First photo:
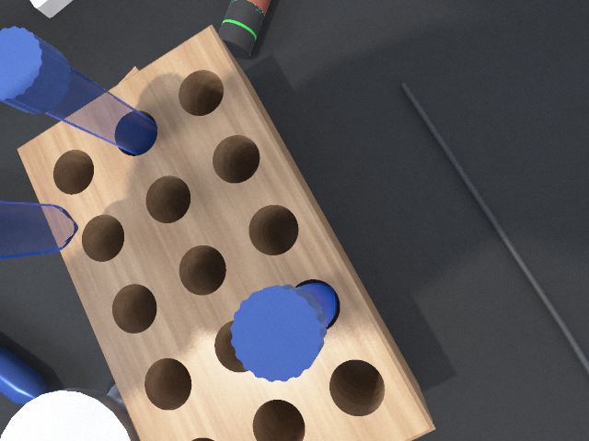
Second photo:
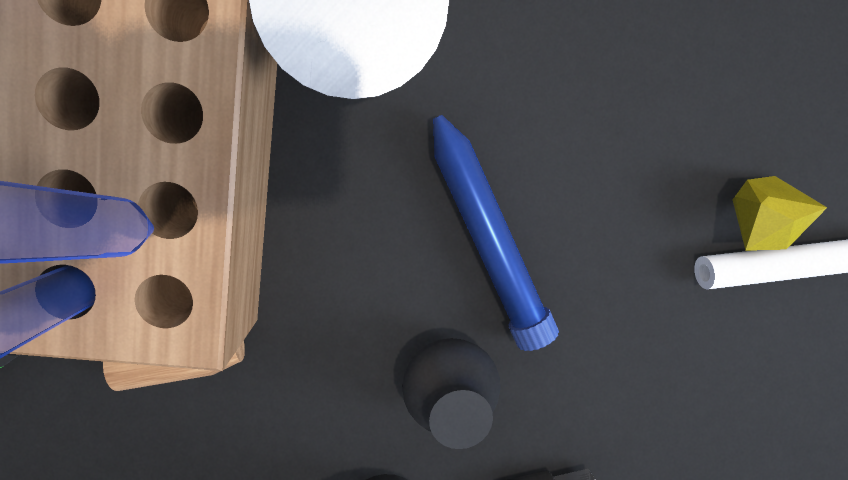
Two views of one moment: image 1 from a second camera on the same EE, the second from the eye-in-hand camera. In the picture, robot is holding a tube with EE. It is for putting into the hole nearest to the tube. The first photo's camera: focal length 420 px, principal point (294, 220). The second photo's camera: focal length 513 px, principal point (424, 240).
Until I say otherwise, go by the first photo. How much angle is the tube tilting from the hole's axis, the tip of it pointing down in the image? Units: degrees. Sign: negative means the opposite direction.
-5
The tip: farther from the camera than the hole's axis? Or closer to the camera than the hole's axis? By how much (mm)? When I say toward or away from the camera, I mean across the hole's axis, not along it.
farther, 1.5 mm
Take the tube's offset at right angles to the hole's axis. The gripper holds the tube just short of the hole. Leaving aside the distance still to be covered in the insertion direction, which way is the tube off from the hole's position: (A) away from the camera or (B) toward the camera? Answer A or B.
A
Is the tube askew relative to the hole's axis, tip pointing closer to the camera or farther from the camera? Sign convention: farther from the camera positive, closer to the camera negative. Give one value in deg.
11
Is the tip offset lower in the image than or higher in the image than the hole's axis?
higher
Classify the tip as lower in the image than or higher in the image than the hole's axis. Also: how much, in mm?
higher, 2.1 mm
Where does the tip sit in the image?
(72, 227)
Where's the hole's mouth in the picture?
(102, 238)
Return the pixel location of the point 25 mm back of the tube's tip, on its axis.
(14, 229)
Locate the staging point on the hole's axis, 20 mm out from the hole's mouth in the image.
(55, 233)
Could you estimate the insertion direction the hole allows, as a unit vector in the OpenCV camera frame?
[0.18, 0.10, 0.98]
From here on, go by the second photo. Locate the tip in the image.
(147, 228)
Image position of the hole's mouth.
(168, 210)
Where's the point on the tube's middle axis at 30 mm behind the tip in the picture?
(54, 224)
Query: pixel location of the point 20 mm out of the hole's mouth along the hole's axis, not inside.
(130, 222)
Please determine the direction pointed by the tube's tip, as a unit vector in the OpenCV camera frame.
[0.00, 0.00, 1.00]
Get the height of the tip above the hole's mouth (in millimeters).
11.9 mm
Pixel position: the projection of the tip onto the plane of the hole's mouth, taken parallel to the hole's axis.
(167, 220)
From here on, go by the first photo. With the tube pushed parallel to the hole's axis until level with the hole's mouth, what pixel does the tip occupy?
(99, 230)
